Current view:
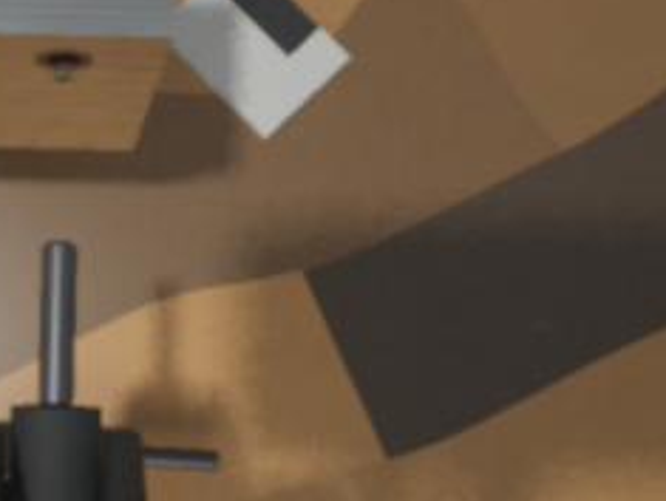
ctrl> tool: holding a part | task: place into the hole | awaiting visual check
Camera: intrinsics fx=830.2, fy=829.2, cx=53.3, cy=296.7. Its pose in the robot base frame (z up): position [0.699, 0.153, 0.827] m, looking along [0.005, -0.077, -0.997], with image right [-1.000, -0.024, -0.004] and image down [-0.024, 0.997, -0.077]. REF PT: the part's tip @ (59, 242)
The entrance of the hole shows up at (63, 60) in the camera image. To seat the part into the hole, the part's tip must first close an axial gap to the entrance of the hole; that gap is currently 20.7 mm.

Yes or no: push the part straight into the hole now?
Yes. It's lined up and straight, so push it straight in.

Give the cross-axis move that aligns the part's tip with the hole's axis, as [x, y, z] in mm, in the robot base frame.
[0.1, 0.0, -0.1]

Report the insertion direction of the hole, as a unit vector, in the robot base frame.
[0.00, -1.00, 0.00]

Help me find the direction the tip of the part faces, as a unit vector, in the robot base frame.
[0.00, -1.00, 0.00]

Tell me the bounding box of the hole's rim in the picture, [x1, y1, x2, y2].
[43, 52, 83, 67]

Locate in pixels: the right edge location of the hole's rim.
(83, 60)

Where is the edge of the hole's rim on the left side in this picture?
(43, 59)

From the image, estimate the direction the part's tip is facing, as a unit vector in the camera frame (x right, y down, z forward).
[0.02, -1.00, 0.08]

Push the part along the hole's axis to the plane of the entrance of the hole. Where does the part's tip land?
(64, 59)

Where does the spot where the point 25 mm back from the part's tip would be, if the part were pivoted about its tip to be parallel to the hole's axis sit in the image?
(54, 471)
